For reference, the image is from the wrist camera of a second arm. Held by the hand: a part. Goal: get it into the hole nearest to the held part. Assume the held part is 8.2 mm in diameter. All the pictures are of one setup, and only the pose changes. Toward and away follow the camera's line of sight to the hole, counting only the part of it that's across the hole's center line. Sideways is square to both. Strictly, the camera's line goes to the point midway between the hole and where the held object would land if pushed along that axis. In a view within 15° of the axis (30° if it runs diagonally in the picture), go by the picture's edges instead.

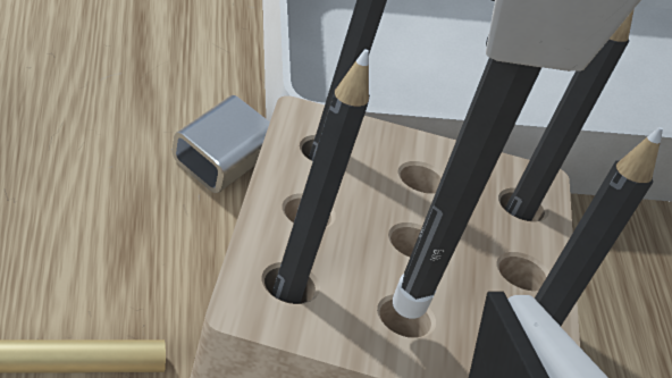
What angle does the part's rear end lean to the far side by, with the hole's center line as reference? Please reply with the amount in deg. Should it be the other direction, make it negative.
-20.9

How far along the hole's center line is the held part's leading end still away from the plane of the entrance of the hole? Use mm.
8.0 mm

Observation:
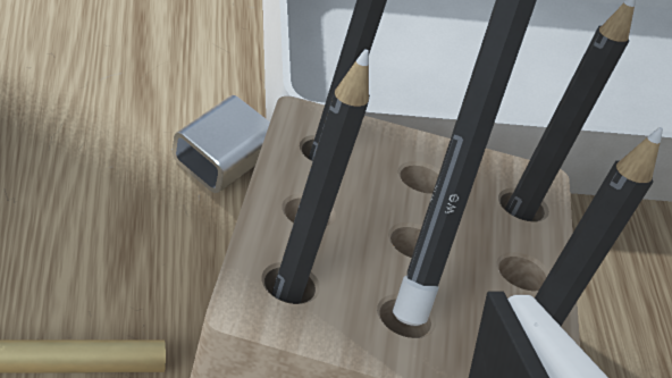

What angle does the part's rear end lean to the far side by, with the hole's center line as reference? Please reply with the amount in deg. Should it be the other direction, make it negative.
18.9

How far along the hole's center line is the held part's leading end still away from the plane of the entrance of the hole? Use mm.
2.0 mm

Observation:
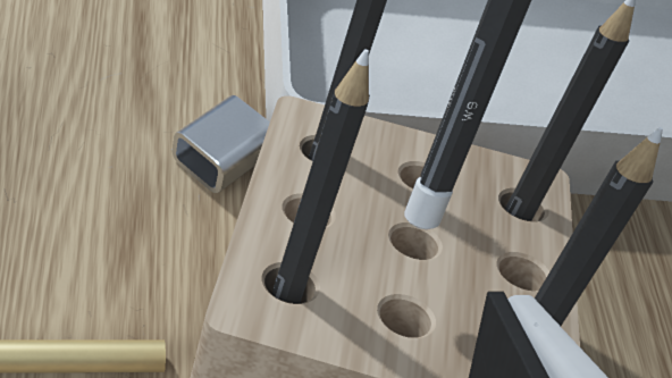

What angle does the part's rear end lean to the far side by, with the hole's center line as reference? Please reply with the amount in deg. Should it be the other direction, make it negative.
5.0

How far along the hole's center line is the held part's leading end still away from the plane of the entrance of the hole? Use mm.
23.1 mm

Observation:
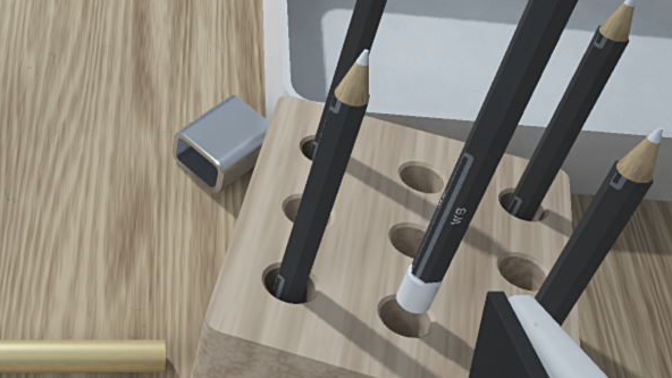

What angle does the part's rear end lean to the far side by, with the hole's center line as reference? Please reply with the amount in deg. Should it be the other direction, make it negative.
0.0

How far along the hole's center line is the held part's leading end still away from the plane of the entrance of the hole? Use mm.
4.2 mm

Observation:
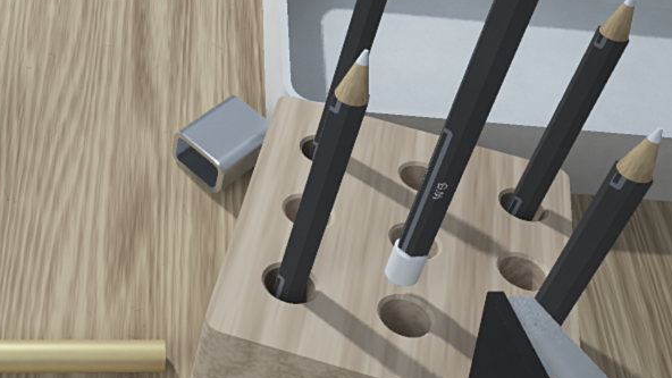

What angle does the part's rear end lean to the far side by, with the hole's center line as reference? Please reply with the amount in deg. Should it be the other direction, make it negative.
-2.3

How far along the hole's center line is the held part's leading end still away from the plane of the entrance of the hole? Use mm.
5.2 mm

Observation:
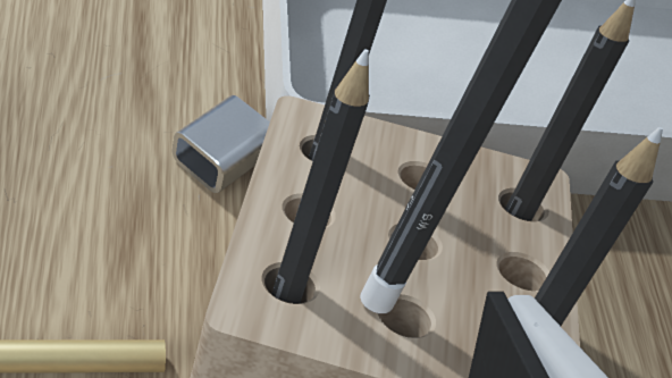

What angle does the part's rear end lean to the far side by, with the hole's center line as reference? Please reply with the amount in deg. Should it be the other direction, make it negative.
-0.2

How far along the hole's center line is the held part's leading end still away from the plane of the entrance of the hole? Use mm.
0.3 mm

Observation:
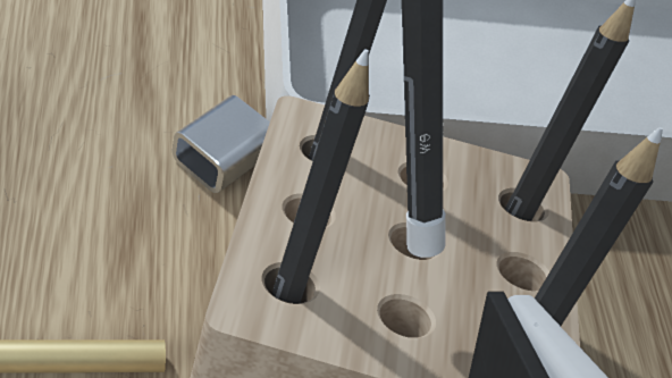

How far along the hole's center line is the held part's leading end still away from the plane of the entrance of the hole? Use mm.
21.2 mm

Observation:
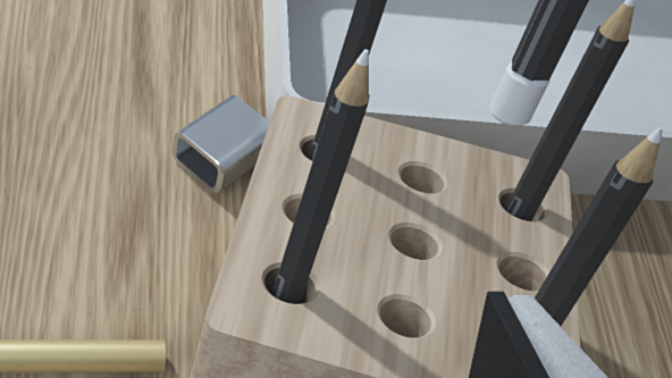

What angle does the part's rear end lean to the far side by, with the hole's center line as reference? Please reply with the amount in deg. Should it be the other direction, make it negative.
0.1

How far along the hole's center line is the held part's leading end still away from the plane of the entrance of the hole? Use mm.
59.2 mm
